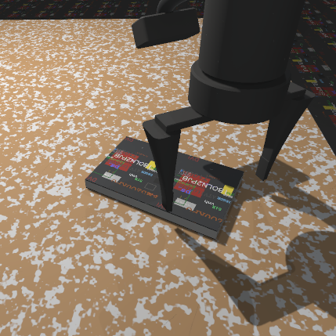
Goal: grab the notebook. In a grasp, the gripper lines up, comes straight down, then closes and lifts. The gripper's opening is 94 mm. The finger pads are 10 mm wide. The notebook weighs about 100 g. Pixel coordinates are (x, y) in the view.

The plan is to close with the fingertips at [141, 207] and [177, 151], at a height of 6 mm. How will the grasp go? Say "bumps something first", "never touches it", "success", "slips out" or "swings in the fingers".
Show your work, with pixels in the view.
Way in: clear.
The fingers overlap it by 5 mm from their tips.
Width at the pads: 84 mm
Once gripped, the pads press on it head-on.
Weight: about 100 g
Center of mass: [163, 179], 4 mm horizontally from the middle of where it's gripped
The pads can hold that.
Answer: success
